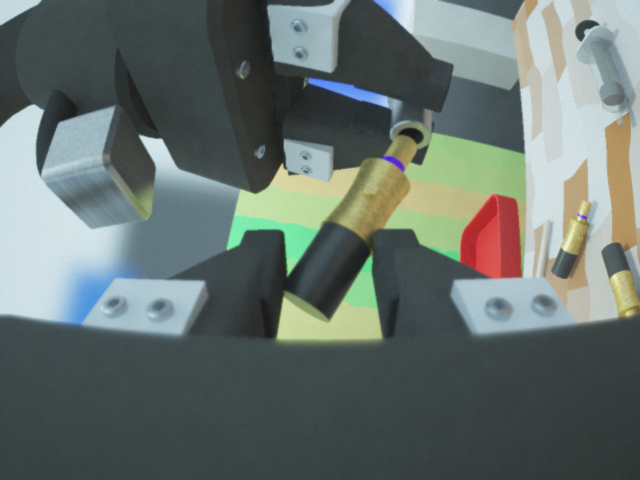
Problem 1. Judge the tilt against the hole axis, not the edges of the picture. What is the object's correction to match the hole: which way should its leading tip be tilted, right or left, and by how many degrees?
Left, 22.2 degrees
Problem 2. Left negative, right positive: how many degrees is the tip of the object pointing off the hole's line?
22.2°
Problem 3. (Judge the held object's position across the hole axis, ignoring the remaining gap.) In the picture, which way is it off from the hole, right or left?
left
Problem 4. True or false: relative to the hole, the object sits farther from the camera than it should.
True
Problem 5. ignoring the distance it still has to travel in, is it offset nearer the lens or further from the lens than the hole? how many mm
further from the lens, 1.4 mm
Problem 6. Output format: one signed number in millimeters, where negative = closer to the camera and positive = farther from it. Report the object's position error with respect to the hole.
1.4
